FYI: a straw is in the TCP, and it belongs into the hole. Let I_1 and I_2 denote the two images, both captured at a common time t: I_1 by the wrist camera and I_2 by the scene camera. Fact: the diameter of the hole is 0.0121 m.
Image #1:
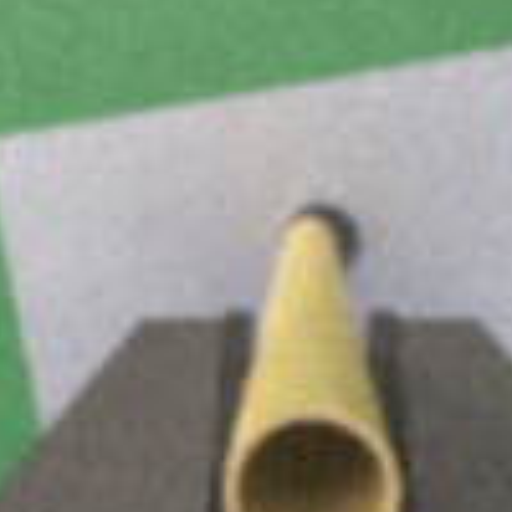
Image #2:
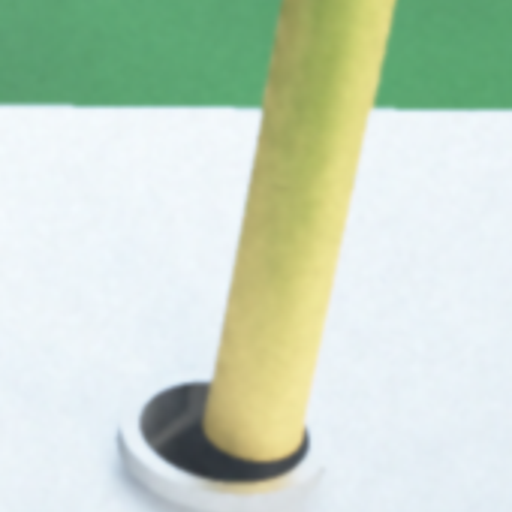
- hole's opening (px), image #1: (320, 242)
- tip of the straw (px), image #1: (308, 241)
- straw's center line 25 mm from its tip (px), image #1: (308, 254)
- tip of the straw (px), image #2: (252, 429)
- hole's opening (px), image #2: (224, 431)
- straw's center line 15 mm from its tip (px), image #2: (287, 255)
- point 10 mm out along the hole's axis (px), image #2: (245, 314)
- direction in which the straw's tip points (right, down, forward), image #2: [-0.04, 0.77, 0.63]
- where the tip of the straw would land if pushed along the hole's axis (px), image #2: (251, 436)
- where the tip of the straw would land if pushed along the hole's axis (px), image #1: (308, 240)
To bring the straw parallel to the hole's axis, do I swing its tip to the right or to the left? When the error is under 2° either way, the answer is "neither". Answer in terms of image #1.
neither
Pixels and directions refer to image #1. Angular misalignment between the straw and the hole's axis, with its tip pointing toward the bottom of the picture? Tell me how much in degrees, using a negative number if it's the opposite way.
+1.6
